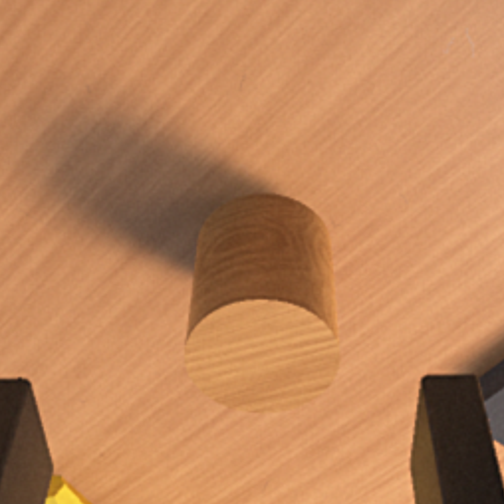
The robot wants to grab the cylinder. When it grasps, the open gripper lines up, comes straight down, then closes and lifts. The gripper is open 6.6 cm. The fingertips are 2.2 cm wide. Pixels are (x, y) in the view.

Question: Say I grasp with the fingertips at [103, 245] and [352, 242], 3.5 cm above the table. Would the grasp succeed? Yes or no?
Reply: No
